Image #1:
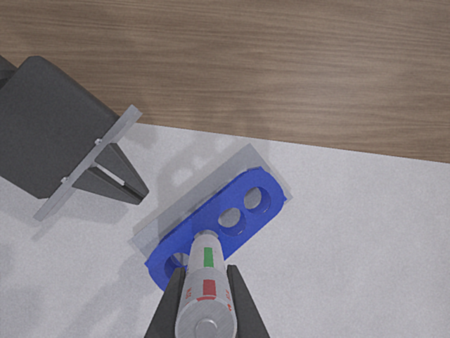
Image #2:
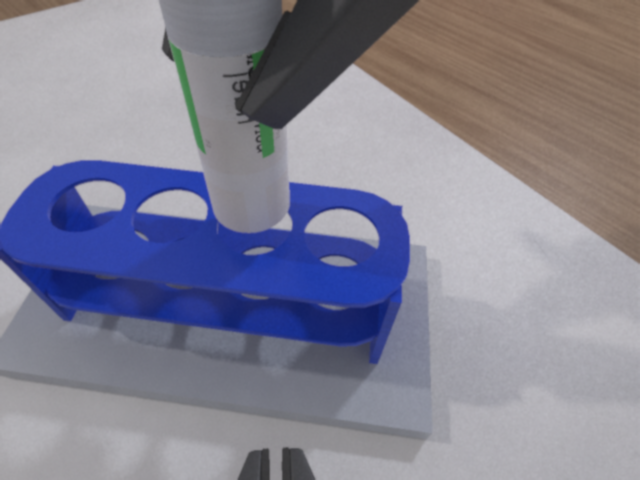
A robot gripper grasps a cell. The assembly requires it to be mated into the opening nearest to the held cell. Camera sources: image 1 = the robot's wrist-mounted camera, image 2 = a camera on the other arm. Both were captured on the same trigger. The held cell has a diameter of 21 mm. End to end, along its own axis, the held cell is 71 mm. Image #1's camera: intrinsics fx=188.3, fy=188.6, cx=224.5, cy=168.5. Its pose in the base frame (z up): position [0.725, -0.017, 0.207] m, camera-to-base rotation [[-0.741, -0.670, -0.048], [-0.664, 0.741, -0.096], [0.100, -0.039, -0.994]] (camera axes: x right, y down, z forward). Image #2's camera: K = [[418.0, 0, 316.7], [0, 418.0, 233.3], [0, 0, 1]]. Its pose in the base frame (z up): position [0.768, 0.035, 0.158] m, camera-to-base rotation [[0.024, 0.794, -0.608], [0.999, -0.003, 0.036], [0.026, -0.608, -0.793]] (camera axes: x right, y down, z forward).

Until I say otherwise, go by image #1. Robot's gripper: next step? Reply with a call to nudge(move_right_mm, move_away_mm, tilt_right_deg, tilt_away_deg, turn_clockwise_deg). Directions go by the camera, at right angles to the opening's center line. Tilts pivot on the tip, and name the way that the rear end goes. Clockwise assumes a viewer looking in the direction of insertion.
nudge(0.0, 0.0, 0, 0, 0)

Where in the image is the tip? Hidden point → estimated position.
[206, 249]

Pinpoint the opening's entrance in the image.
[206, 244]

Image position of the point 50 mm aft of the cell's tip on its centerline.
[206, 292]

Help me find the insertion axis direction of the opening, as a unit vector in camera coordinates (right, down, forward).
[-0.10, 0.04, 0.99]

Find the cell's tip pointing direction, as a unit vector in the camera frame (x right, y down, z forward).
[-0.10, 0.04, 0.99]

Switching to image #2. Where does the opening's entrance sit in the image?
[254, 223]

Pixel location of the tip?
[251, 203]

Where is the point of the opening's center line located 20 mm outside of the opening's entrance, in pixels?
[247, 174]

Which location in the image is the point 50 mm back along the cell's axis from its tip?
[224, 20]

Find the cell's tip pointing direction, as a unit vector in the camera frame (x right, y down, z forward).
[-0.03, 0.61, 0.79]

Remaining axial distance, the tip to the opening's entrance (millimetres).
8.9 mm

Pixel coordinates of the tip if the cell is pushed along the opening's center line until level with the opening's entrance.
[254, 223]

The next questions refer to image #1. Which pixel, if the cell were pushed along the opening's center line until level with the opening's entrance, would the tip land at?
[206, 244]
